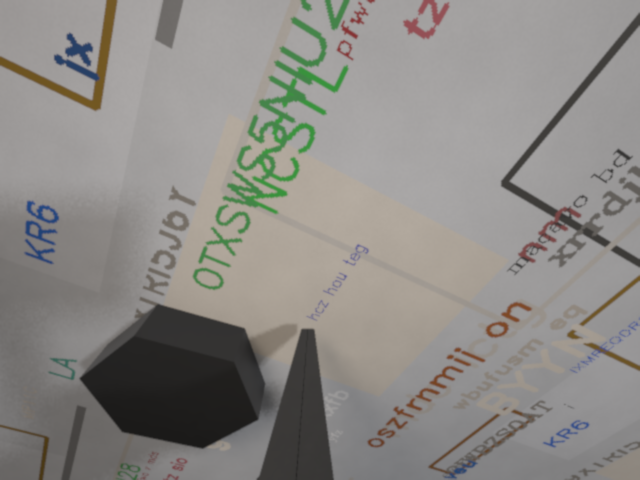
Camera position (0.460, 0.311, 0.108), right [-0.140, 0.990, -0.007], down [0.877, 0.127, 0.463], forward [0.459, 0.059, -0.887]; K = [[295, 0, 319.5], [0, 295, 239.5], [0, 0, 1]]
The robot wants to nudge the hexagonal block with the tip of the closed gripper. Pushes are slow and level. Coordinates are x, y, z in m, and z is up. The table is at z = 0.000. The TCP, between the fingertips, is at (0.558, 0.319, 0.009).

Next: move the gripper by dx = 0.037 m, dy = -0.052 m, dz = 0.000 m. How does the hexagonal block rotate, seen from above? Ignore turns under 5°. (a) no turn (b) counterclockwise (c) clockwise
a

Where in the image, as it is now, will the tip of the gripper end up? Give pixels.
(194, 375)

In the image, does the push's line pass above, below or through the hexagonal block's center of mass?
Through it
